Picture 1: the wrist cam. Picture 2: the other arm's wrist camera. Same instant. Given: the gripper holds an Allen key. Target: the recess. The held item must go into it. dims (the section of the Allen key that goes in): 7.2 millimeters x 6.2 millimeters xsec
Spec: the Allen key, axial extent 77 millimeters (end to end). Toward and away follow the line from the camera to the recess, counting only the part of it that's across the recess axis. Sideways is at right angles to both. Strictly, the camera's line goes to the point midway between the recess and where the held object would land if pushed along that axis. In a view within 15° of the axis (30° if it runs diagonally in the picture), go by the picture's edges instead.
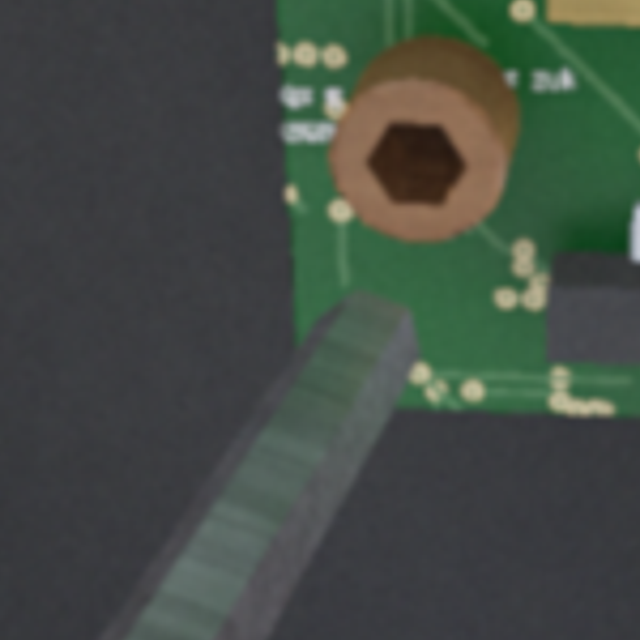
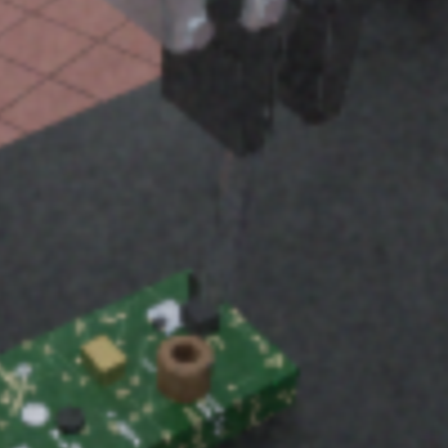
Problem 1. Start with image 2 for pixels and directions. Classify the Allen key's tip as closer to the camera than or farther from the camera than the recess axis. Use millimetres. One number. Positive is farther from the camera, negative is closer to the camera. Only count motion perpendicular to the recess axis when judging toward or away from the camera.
+3
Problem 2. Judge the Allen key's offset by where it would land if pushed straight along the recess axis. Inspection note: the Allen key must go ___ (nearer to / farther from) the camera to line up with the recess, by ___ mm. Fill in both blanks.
Nearer to, 3 mm
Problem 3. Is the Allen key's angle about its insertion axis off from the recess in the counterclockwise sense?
No.
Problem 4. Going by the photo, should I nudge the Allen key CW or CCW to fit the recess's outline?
Nudge it 18° CCW.
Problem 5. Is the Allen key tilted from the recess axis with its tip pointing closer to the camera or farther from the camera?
farther
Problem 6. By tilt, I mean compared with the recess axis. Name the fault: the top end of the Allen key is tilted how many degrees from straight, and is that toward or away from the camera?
5 degrees toward the camera
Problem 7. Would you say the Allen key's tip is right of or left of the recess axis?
right
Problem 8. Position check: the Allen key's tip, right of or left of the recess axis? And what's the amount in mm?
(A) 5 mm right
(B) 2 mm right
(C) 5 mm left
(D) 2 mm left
A
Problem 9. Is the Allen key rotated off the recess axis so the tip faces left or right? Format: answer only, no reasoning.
left
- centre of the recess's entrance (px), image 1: (416, 164)
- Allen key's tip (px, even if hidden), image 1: (371, 334)
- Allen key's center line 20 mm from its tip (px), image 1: (273, 495)
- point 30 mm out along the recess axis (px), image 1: (336, 366)
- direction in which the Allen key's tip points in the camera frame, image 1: [0.10, -0.39, 0.92]
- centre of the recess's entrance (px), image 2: (186, 353)
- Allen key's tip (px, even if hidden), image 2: (214, 296)
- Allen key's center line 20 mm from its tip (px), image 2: (227, 231)
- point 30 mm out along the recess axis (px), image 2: (195, 250)
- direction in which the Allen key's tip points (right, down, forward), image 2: [-0.11, 0.61, 0.79]
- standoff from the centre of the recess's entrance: 15 mm
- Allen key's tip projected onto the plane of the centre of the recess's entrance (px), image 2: (208, 345)
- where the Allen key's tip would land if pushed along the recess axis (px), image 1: (407, 238)
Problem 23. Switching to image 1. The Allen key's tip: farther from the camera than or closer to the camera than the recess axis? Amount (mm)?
6 mm farther
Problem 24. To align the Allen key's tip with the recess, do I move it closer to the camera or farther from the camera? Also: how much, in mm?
6 mm closer
